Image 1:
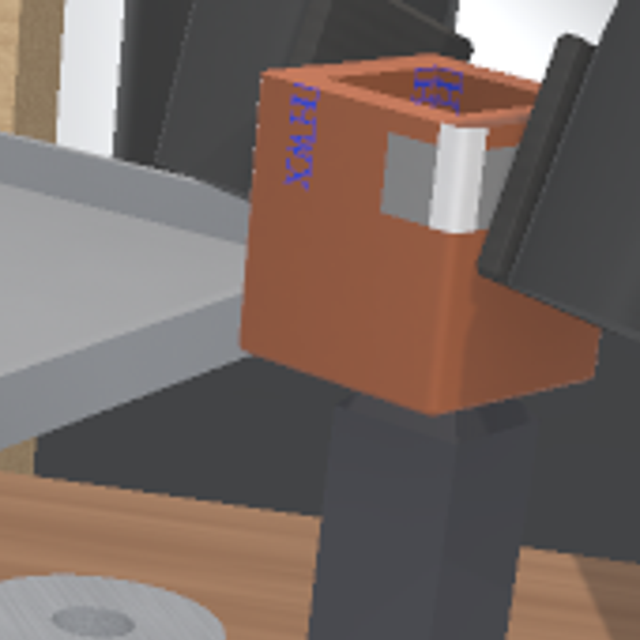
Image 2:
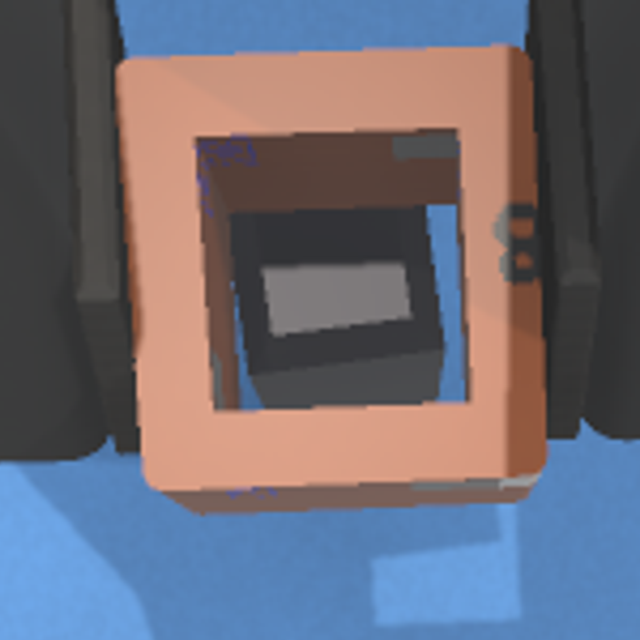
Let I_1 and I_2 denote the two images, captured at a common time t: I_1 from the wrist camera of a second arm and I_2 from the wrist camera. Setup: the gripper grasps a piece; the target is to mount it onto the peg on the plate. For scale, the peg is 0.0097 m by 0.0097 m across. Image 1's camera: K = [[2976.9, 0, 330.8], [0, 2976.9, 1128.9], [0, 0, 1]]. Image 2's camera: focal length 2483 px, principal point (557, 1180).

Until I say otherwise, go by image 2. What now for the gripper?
Twist the piece 5.3° counterclockwise, as seen from its top. Shift the piece 1 mm left and 4 mm toward the top of the picture. Then push it straight on.

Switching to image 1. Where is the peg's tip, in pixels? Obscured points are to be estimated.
(441, 389)

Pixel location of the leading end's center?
(416, 364)

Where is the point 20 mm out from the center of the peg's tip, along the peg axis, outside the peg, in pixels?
(484, 69)

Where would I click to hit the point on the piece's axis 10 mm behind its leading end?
(435, 204)

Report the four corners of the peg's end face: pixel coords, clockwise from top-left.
(369, 384), (428, 368), (512, 394), (454, 411)

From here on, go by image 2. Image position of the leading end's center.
(349, 327)

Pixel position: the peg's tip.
(331, 253)

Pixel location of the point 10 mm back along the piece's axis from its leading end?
(341, 296)

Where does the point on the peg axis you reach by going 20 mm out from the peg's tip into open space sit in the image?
(319, 167)

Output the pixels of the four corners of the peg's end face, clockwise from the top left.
(250, 188), (390, 170), (411, 317), (272, 335)

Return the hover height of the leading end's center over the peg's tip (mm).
2

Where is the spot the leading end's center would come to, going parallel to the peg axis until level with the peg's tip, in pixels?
(349, 333)

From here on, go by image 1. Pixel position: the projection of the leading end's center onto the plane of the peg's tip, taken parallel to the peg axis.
(412, 400)

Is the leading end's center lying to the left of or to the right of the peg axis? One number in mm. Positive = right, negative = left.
-2
